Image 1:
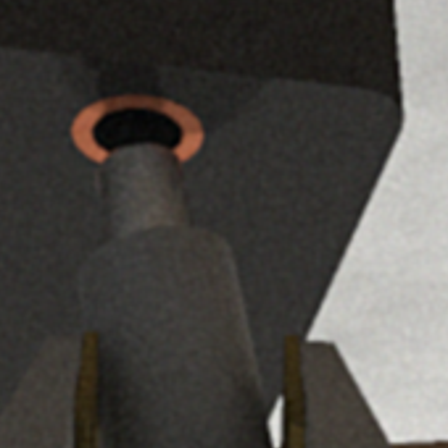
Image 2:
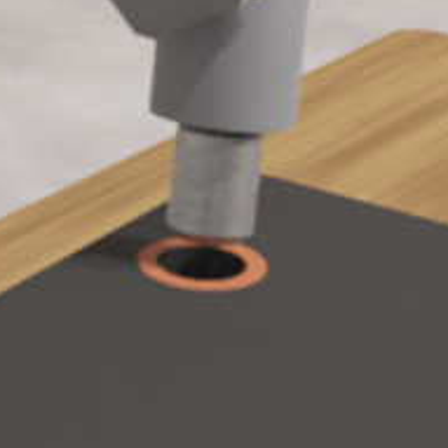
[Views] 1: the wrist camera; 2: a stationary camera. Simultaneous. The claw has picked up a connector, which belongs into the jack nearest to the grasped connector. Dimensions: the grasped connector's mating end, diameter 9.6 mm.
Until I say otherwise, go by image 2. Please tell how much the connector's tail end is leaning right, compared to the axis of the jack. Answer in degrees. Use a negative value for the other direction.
+3
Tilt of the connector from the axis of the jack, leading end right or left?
left
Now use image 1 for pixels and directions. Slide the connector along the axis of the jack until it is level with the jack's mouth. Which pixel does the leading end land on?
(137, 136)
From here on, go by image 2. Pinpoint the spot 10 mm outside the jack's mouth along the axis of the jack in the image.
(206, 181)
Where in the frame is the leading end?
(208, 239)
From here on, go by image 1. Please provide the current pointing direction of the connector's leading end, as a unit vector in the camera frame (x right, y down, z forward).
[-0.17, -0.72, 0.67]
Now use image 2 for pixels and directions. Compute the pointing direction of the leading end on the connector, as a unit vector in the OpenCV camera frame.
[-0.08, 0.98, 0.16]
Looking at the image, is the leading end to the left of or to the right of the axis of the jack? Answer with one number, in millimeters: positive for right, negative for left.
+1
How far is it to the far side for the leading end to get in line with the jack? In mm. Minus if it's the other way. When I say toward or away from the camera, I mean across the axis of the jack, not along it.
0
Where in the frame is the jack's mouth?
(201, 263)
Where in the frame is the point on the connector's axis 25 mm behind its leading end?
(232, 19)
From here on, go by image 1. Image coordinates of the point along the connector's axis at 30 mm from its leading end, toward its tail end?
(181, 409)
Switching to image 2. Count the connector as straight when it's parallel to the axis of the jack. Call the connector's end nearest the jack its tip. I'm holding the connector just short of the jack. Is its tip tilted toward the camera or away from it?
Toward the camera.
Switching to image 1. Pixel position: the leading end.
(136, 160)
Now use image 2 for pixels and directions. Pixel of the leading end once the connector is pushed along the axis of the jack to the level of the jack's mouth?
(206, 264)
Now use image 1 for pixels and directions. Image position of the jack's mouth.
(137, 133)
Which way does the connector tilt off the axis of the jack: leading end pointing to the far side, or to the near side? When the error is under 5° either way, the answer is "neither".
neither
